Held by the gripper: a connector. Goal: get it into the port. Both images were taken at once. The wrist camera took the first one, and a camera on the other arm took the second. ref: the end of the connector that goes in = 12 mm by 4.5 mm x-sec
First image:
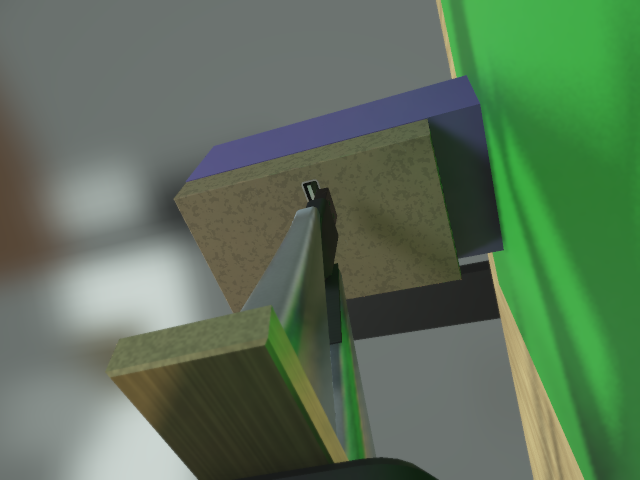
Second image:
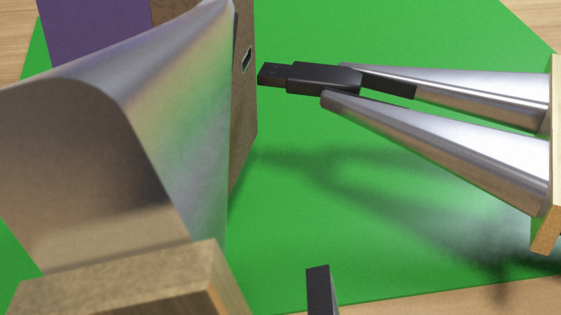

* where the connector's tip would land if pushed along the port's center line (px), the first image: (328, 195)
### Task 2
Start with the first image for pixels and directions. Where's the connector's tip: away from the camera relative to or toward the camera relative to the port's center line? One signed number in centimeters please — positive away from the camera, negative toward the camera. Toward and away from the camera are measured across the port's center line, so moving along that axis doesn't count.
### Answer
-0.21
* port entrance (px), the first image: (314, 197)
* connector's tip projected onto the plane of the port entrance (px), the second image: (246, 71)
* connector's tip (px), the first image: (327, 202)
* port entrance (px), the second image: (246, 59)
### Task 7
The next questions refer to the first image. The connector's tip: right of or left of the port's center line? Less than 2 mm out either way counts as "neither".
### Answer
right
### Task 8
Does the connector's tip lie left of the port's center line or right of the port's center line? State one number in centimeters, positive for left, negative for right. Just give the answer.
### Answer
-0.48
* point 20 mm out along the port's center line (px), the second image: (296, 64)
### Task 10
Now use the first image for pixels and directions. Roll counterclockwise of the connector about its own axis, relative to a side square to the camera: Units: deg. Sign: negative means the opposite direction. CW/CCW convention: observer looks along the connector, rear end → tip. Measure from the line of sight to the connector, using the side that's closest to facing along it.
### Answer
28
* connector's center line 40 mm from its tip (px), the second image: (360, 84)
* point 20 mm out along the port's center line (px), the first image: (306, 224)
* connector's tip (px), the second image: (260, 73)
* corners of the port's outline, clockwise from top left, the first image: (302, 183), (316, 180), (326, 210), (313, 213)
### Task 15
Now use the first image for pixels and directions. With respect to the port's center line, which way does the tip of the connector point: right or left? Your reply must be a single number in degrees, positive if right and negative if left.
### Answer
0
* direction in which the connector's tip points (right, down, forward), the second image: [-0.97, -0.14, 0.19]
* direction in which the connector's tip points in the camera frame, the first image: [0.12, -0.53, 0.84]
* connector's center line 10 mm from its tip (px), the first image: (323, 216)
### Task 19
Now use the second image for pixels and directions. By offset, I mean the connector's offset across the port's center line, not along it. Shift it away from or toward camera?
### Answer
Toward
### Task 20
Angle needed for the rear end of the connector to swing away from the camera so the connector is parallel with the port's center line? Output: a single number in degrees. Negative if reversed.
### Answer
0
